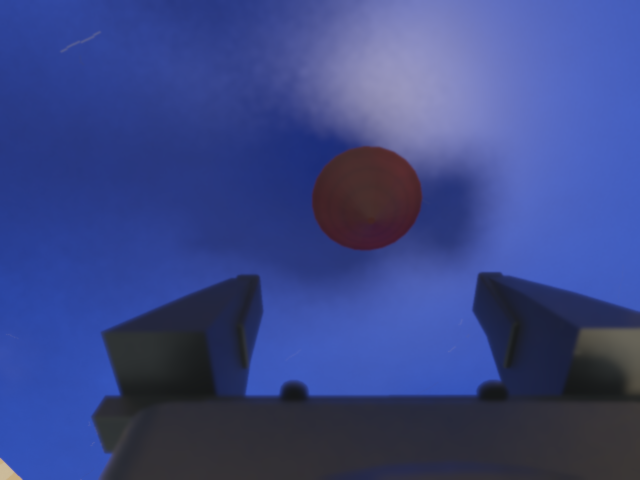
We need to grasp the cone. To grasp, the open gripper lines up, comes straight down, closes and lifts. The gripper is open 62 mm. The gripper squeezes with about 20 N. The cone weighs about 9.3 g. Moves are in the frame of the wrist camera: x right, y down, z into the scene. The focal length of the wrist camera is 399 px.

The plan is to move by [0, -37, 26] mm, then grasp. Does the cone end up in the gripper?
No.

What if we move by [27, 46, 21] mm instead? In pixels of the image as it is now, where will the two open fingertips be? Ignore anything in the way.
[347, 417] and [527, 417]

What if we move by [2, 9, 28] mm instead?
[278, 307] and [450, 306]

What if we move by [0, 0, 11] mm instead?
[266, 289] and [461, 287]

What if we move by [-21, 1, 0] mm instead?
[191, 296] and [402, 294]

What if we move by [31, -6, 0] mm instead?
[368, 275] and [582, 272]

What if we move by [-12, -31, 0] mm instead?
[220, 189] and [431, 185]

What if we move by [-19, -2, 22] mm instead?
[216, 279] and [393, 277]

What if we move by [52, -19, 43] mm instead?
[405, 232] and [562, 230]
